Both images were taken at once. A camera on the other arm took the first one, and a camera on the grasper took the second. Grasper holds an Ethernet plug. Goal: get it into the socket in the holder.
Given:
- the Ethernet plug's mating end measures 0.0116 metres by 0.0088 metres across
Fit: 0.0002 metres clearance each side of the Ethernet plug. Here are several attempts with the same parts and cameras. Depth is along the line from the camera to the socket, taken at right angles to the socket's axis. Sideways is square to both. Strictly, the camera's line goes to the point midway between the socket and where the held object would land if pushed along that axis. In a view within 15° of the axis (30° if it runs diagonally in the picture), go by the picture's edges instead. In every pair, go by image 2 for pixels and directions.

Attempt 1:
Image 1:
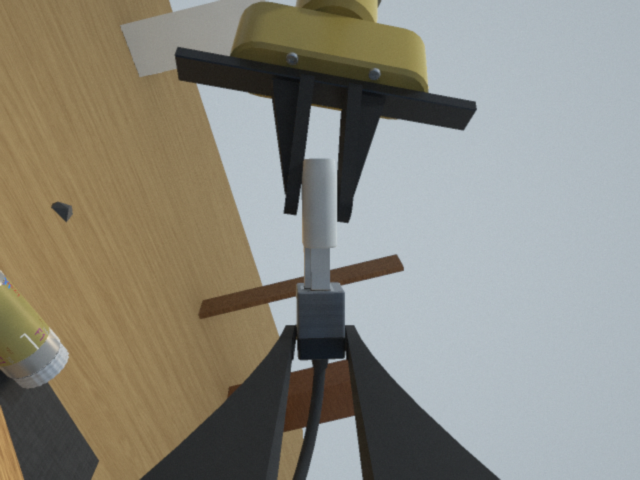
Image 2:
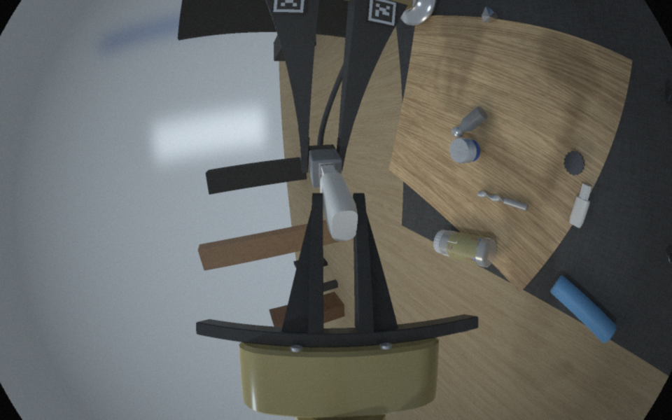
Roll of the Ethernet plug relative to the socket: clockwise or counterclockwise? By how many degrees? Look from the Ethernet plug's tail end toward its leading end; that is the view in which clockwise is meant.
0°
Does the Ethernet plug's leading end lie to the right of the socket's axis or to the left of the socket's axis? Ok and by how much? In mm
0.0 mm
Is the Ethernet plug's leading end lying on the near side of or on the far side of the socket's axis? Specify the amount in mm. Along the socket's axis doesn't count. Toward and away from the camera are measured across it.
0.0 mm
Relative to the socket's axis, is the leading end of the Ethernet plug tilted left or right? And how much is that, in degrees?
0°
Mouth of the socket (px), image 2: [327, 174]
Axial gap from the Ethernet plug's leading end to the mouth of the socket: 0.2 mm

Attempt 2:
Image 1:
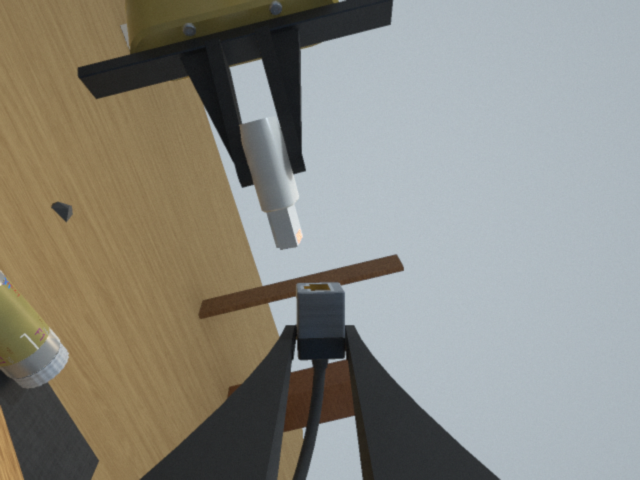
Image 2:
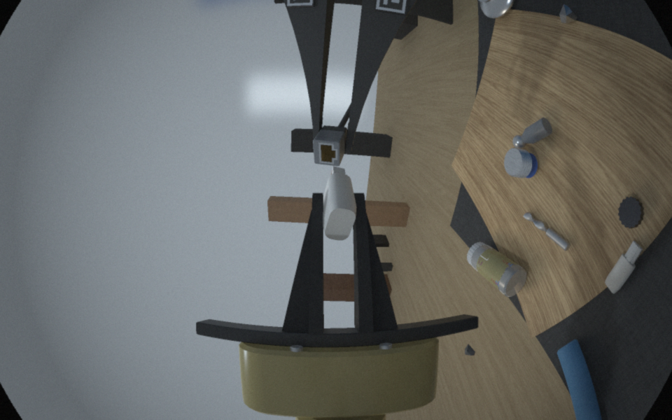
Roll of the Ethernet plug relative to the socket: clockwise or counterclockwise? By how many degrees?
14° clockwise
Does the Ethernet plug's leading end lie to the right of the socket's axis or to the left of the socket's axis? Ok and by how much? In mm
10.9 mm right
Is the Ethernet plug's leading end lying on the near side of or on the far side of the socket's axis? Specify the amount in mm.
1.2 mm to the far side
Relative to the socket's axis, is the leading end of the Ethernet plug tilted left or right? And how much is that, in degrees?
10° left
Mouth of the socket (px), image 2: [326, 153]
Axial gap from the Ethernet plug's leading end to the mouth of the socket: 15.5 mm

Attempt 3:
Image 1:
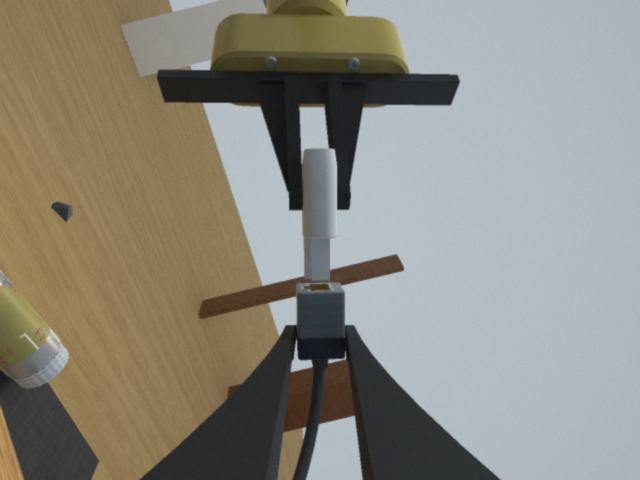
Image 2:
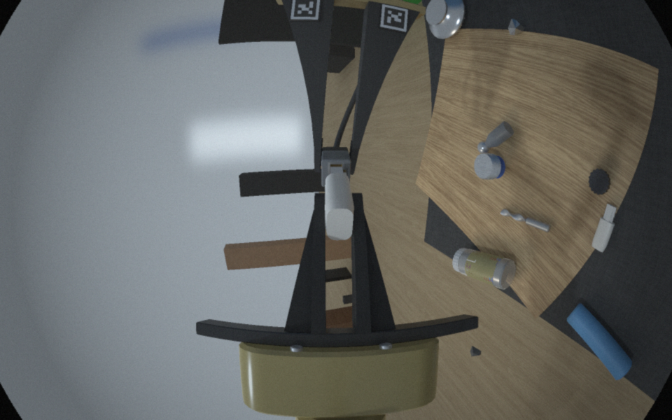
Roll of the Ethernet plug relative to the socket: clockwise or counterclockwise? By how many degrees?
0°
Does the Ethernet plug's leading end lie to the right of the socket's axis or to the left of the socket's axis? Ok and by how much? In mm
0.0 mm
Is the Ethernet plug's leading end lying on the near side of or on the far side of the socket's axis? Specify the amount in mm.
0.0 mm
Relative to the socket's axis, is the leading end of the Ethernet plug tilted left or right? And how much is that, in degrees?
0°
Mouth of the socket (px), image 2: [336, 173]
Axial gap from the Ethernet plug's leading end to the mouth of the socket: 3.5 mm

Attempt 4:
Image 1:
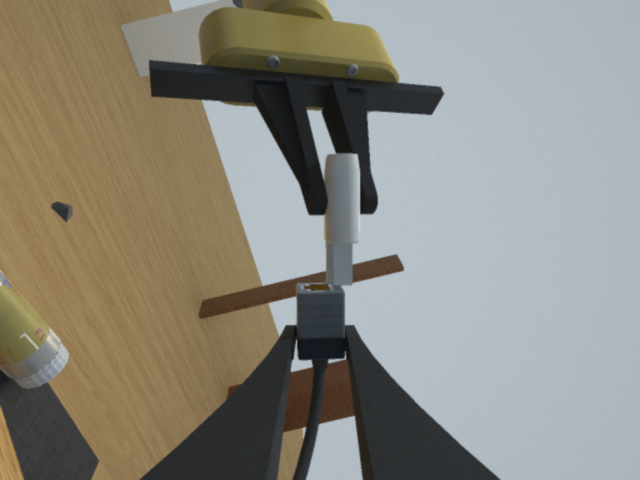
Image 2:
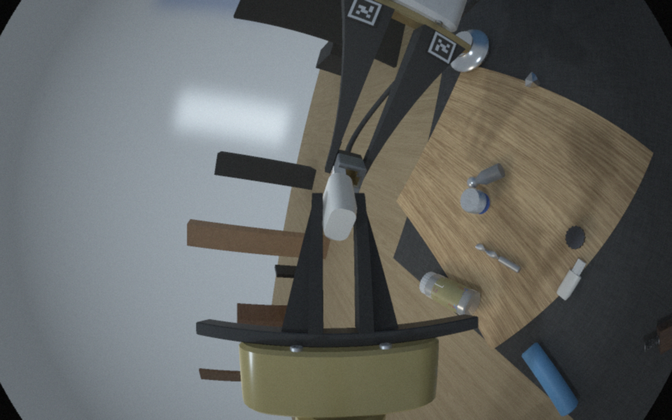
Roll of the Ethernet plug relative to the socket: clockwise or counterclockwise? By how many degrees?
2° clockwise
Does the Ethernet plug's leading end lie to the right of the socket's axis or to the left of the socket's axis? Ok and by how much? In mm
7.0 mm left
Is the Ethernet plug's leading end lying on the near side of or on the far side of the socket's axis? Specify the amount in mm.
3.8 mm to the near side
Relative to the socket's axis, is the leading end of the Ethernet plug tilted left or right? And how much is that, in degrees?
0°
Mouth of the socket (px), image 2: [349, 179]
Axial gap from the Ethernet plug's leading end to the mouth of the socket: 1.7 mm

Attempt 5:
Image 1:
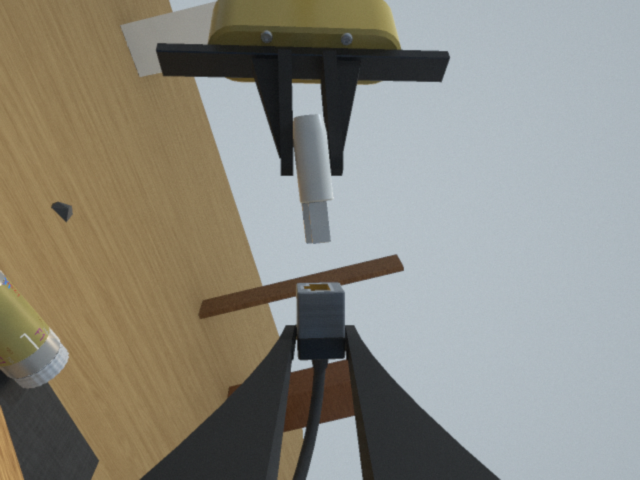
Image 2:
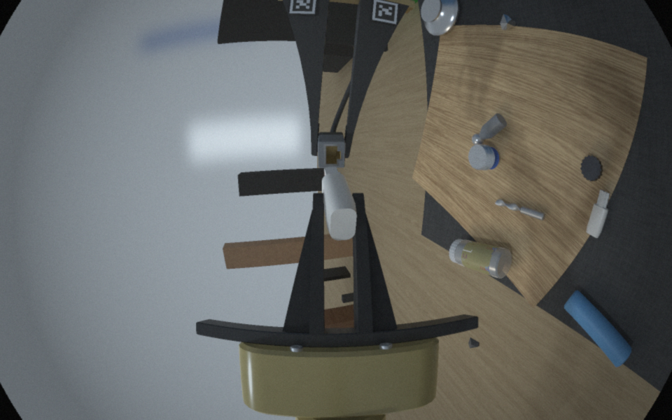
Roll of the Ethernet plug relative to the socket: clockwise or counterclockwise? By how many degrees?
0°
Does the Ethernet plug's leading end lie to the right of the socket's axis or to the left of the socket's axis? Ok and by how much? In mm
1.4 mm left
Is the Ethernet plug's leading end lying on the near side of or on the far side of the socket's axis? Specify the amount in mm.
6.7 mm to the far side
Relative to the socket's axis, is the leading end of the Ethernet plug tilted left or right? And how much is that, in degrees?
6° left
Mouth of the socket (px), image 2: [331, 155]
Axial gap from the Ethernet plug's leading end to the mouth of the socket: 15.9 mm

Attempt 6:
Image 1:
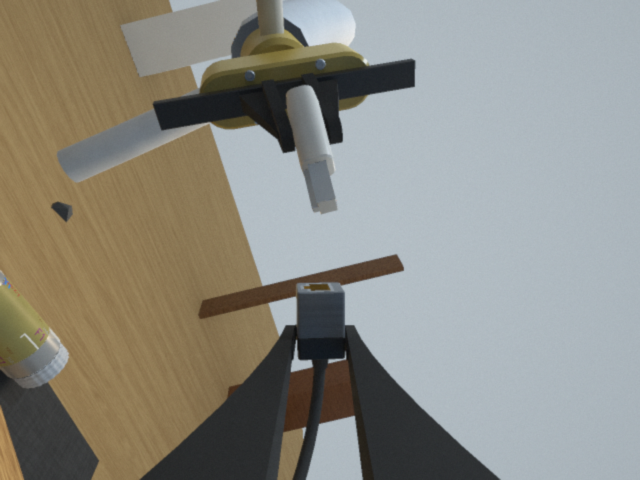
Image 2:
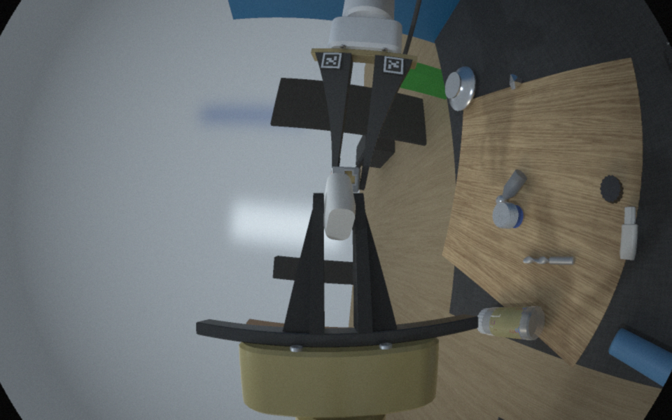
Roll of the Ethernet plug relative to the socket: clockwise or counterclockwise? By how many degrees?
9° clockwise
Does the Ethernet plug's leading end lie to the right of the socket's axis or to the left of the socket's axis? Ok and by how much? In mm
2.9 mm left
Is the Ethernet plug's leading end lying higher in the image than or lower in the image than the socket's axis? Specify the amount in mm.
2.9 mm higher
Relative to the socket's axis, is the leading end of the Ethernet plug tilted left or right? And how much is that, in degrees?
10° left
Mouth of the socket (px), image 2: [346, 179]
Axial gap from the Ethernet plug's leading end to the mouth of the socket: 29.1 mm
